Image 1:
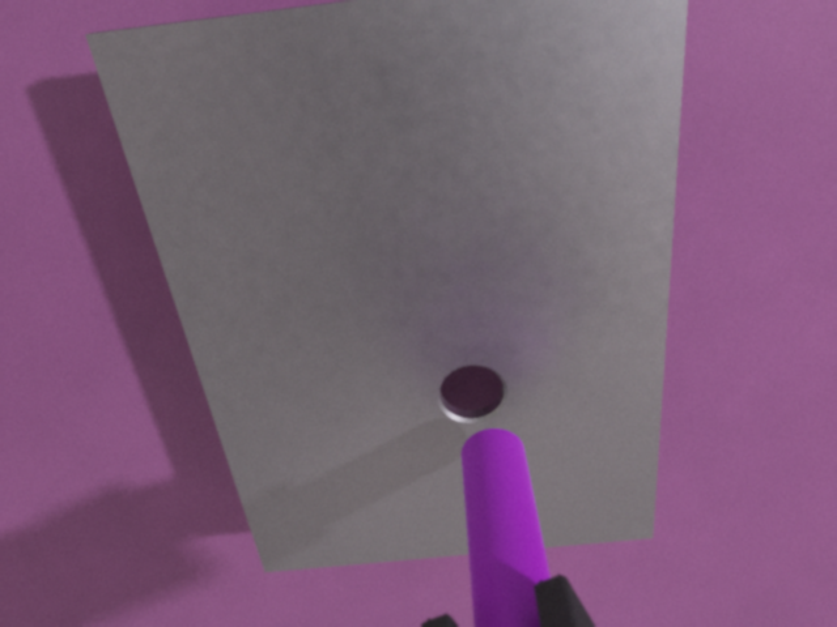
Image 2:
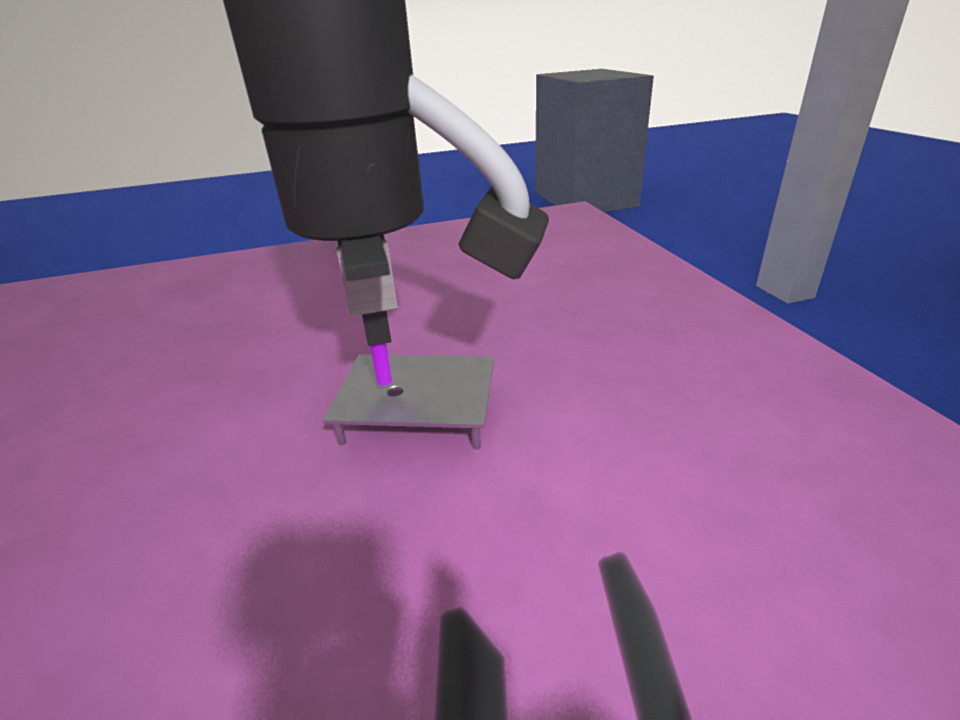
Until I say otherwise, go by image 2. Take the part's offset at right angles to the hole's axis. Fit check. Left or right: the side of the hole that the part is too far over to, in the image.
Left
